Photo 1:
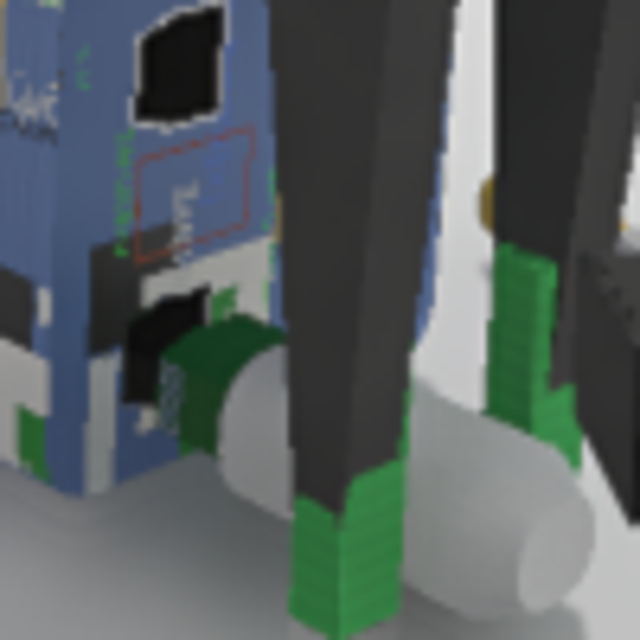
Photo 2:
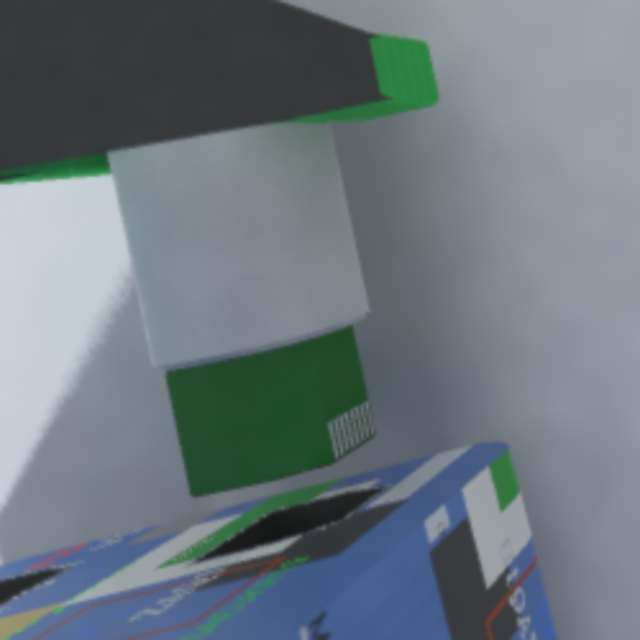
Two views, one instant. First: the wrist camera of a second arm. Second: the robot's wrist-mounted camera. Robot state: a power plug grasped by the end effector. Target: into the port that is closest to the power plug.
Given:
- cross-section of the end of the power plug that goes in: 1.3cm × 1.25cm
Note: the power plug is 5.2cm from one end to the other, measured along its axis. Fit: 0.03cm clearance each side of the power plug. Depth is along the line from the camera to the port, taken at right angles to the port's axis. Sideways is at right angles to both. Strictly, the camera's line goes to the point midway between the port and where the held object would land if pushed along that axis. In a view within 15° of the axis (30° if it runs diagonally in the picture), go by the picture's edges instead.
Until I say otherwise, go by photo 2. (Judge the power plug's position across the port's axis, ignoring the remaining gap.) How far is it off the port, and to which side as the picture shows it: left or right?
0.7 mm to the right

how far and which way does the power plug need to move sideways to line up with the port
0.7 mm left

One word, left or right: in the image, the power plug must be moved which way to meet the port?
left

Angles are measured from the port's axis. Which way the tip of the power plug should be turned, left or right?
It should be turned to the right.

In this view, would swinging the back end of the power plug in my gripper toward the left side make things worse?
No
